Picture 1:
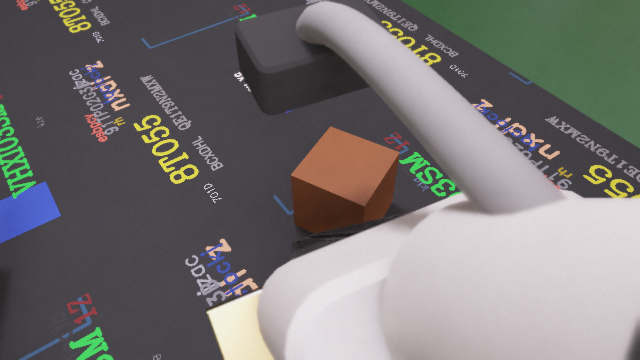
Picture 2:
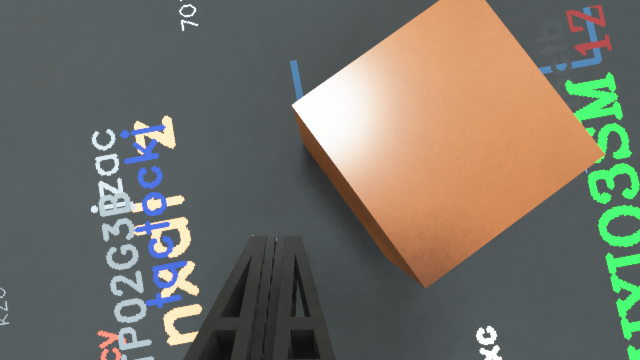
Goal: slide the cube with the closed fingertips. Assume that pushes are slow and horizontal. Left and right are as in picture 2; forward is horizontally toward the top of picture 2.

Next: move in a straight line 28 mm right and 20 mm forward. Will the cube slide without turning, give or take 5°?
Yes.

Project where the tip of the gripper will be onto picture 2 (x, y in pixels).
[384, 170]

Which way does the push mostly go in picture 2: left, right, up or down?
right

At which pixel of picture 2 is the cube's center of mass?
[418, 147]

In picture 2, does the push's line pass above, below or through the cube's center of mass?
Through it
